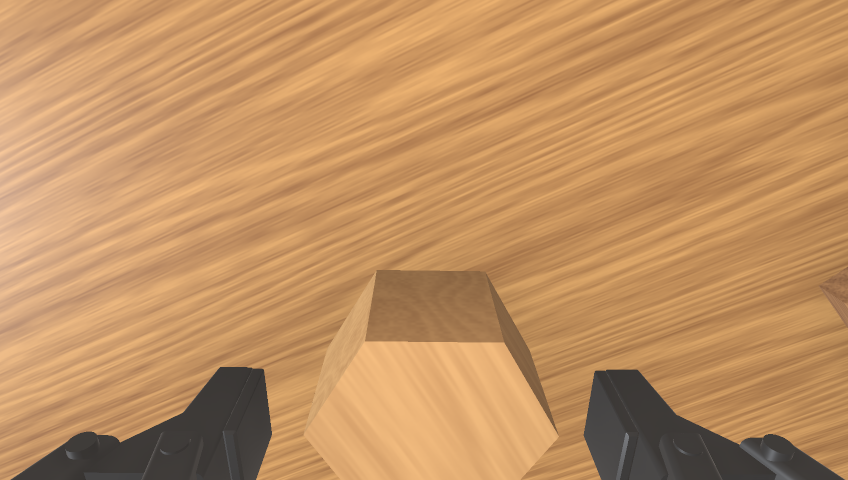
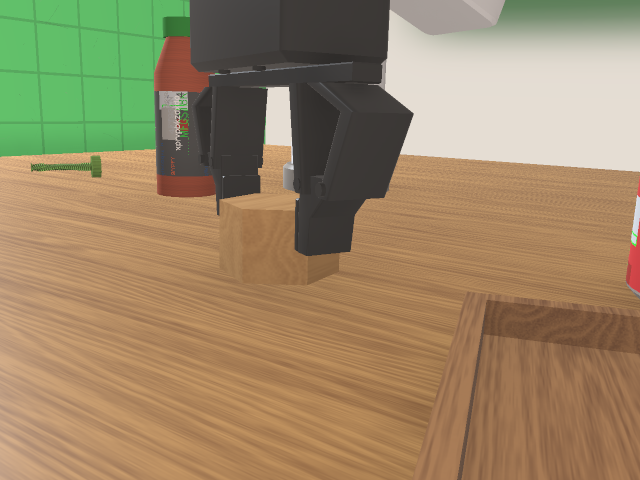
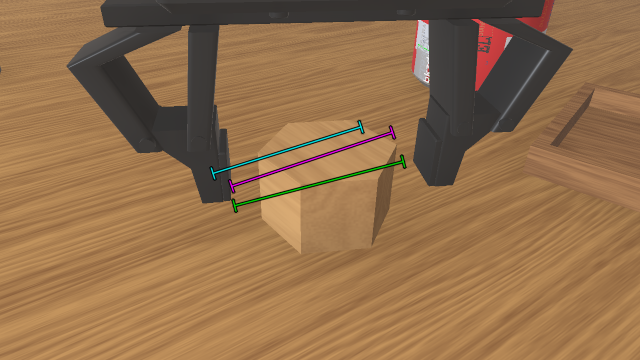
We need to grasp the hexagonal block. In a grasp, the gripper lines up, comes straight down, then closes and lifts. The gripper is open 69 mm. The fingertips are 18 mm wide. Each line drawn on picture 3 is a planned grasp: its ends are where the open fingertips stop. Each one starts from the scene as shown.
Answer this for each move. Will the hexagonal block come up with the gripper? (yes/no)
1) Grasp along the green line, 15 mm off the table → yes
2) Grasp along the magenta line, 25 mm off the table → yes
